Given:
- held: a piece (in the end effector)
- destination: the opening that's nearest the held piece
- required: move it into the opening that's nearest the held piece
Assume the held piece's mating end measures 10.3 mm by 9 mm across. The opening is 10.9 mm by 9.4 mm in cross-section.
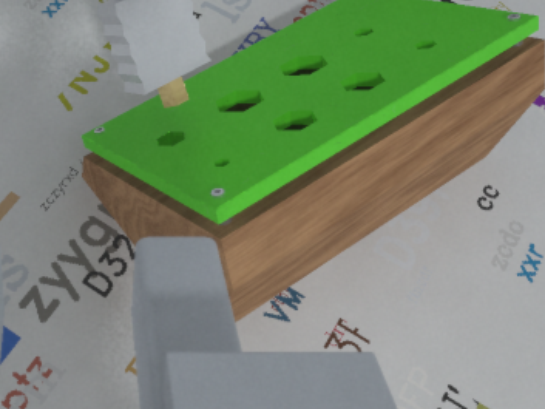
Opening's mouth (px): [171, 138]
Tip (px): [176, 101]
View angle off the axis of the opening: 62°
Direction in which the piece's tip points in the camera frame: [0.35, 0.88, 0.32]
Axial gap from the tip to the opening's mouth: 11.8 mm
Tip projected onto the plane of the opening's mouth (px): [183, 131]
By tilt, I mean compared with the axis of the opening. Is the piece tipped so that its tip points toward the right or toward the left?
Its tip points toward the right.
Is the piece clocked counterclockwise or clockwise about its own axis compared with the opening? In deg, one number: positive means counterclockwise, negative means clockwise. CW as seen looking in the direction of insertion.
0
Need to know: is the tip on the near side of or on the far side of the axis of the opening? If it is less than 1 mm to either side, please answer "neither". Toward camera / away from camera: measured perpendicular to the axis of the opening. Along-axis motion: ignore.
Far side
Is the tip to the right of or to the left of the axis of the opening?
Right
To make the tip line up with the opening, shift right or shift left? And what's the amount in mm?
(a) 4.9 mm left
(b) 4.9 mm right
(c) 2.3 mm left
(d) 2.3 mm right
a
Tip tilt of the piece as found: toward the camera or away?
As found, the tip is tilted 9° toward the camera.
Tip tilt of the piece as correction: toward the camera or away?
As correction, the tip should be tilted 9° away from the camera.
